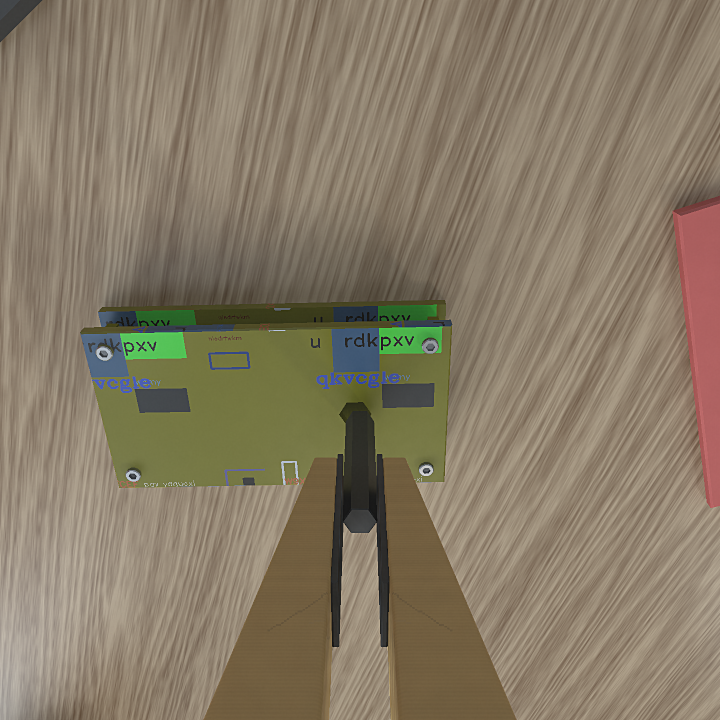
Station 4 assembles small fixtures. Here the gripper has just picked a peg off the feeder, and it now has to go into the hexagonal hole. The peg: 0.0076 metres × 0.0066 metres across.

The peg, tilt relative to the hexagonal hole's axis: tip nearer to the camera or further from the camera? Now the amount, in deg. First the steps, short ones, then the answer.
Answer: Tip at [359, 420]
30 mm back along its center line: [359, 489]
If it were straight, that would be at [360, 494]
The difference has a component of 4.0 px nearer to the camera
At about 3.45 px/mm, that's 4.0 / 3.45 = 1.2 mm
Its back end leans asin(1.2 / 30) = 2° that way, so its tip points further from the camera
Answer: 2° further
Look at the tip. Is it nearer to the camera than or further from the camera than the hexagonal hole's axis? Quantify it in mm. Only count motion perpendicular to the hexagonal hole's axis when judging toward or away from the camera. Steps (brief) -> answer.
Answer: Tip at [359, 420], hexagonal hole at [355, 414]
Gap along the axis ≈ 2.3 mm
Pushed straight in, it lands at [359, 416]
Its miss has a component of 2.0 px further from the camera
Scale that way ≈ 3.09 px/mm
Offset = 2.0 / 3.09 = 0.6 mm
Answer: 0.6 mm further
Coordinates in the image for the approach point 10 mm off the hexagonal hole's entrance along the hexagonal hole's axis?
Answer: [355, 435]
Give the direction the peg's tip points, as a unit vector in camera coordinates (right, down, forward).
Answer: [0.00, -0.44, 0.90]
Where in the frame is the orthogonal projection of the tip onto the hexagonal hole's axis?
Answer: [355, 418]
